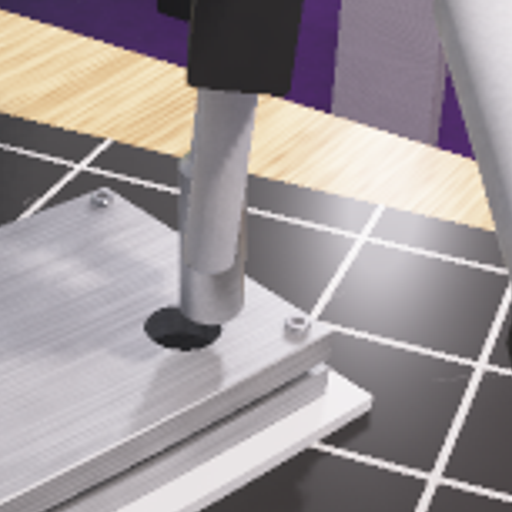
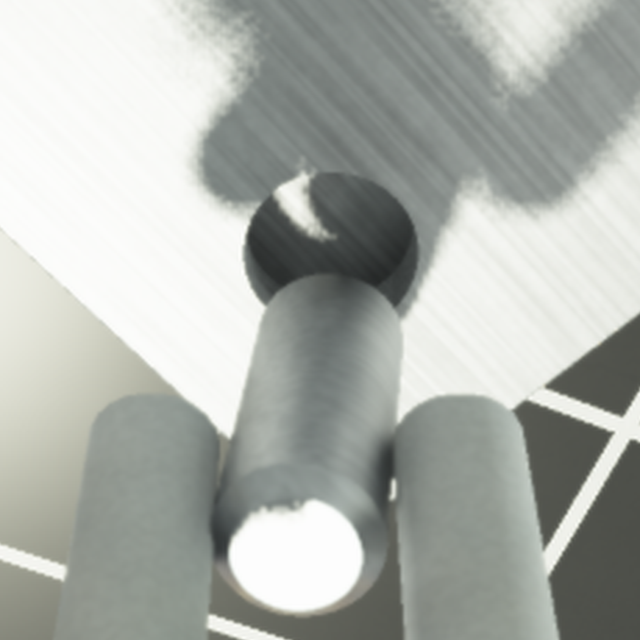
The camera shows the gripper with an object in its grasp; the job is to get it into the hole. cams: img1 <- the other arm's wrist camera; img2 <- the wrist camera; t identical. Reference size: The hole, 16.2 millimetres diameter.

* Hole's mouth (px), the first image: [183, 327]
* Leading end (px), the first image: [211, 310]
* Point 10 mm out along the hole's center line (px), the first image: [184, 288]
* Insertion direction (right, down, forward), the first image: [-0.03, 0.92, 0.40]
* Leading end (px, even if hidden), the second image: [331, 332]
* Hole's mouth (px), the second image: [330, 255]
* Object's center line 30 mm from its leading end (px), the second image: [304, 497]
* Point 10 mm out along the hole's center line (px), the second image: [332, 303]
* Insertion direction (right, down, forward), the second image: [0.00, -0.54, 0.84]
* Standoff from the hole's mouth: 5 mm
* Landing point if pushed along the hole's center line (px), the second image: [331, 310]
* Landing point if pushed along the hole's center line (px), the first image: [210, 328]
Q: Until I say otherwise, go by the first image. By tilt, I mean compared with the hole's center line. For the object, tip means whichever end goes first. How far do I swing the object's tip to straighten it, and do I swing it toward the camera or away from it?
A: 5°, toward the camera
